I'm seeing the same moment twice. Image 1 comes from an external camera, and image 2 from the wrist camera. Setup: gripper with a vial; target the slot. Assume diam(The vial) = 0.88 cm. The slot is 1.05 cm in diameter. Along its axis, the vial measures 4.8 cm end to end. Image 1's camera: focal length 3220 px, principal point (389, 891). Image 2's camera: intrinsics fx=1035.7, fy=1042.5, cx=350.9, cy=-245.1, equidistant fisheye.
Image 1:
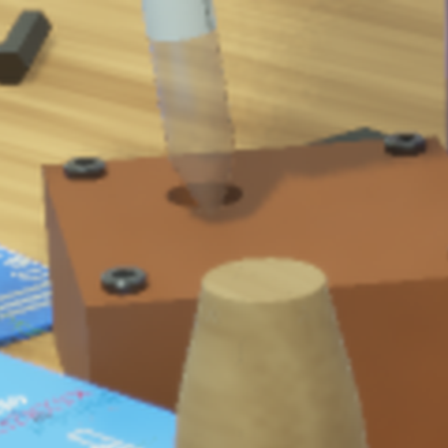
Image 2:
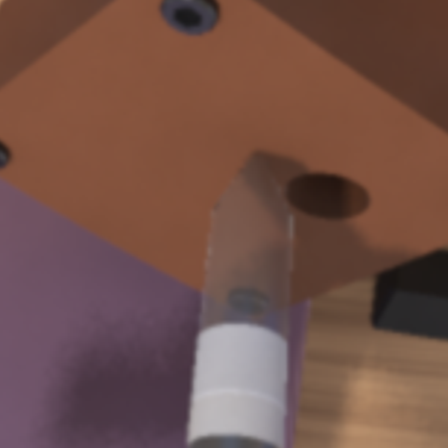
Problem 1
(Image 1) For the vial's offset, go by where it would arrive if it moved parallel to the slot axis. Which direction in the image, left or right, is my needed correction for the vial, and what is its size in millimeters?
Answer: Left, 0.8 mm

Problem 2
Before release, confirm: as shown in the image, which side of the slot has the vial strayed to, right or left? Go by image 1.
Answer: Right

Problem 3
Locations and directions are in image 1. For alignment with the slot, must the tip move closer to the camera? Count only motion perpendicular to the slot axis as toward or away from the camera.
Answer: no

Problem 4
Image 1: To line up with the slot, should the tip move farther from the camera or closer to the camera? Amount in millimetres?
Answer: farther, 11.3 mm

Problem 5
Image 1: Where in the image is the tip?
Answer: (211, 213)

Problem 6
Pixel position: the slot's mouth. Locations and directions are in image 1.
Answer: (204, 194)

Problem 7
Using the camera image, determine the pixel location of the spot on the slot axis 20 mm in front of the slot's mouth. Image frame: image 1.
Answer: (198, 46)

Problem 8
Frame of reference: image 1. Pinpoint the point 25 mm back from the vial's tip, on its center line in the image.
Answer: (180, 22)

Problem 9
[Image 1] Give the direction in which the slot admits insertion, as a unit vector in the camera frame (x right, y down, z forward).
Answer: [0.01, 0.85, 0.52]

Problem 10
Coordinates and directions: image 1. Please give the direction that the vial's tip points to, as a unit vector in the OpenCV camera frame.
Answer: [0.13, 0.86, 0.50]

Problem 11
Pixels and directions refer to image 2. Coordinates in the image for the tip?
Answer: (257, 161)

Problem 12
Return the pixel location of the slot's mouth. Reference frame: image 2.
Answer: (327, 196)

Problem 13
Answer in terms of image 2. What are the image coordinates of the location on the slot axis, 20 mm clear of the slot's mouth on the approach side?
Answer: (305, 343)

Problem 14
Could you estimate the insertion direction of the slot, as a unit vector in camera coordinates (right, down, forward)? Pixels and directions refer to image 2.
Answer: [0.11, -0.54, 0.83]

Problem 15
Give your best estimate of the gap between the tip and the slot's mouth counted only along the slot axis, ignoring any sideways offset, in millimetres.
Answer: 1.4 mm

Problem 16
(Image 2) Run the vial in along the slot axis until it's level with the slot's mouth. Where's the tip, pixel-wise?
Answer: (259, 151)

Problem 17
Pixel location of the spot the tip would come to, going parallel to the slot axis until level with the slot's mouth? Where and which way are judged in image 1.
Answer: (212, 223)
